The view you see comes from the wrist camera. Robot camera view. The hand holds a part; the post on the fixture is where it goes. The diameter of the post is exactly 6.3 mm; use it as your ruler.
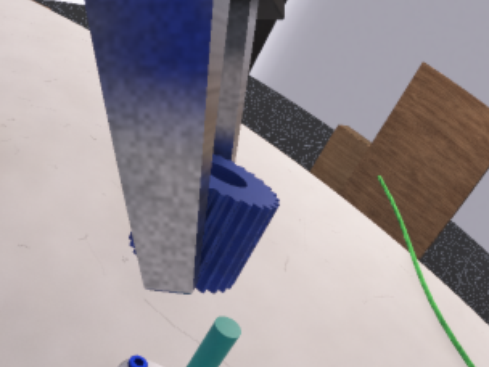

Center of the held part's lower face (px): (183, 256)
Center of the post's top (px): (228, 326)
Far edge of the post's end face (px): (231, 319)
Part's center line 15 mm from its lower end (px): (218, 186)
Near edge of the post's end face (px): (224, 335)
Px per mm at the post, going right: 4.7
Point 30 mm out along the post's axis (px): (300, 215)
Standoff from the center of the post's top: 14.7 mm
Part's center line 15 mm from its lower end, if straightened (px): (217, 189)
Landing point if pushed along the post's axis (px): (155, 312)

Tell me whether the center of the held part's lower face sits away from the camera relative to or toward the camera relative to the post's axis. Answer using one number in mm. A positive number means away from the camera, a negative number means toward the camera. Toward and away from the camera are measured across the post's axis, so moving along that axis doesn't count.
-8.0

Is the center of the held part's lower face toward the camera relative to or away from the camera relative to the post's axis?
Toward

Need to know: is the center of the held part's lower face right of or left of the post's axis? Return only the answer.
Left

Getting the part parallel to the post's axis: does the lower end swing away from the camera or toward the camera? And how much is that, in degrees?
Away, 5°

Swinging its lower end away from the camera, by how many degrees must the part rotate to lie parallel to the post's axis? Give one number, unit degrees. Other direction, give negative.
5
